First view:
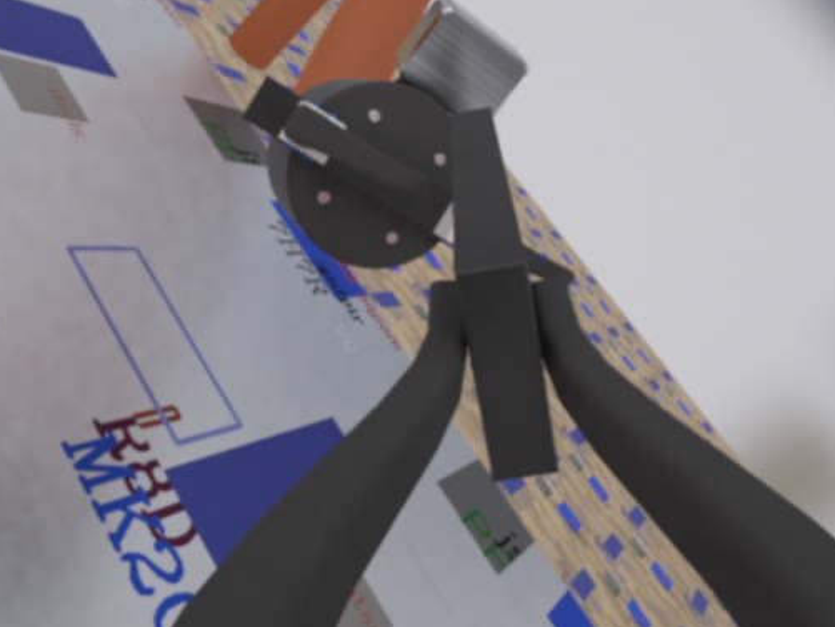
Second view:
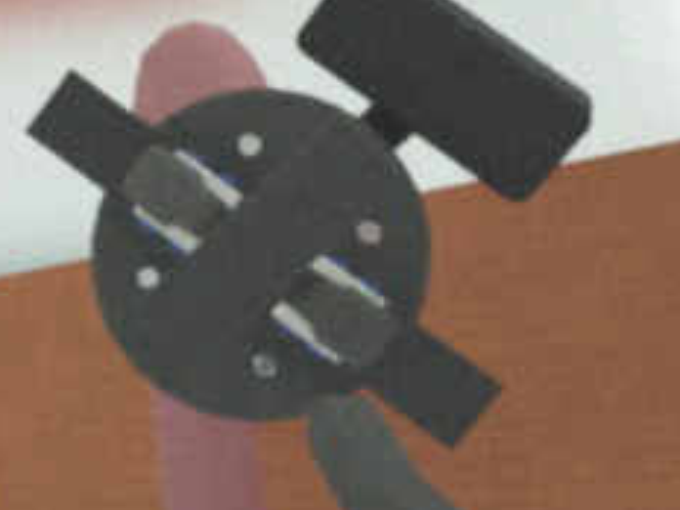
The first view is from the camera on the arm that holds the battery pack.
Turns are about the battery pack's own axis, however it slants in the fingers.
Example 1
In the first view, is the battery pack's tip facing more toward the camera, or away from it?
away
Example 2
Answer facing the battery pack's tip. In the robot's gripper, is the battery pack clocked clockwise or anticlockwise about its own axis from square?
clockwise
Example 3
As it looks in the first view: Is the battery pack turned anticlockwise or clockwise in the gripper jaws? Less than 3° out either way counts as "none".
anticlockwise
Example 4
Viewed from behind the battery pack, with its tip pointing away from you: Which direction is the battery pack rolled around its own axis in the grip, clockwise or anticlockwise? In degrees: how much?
10° anticlockwise
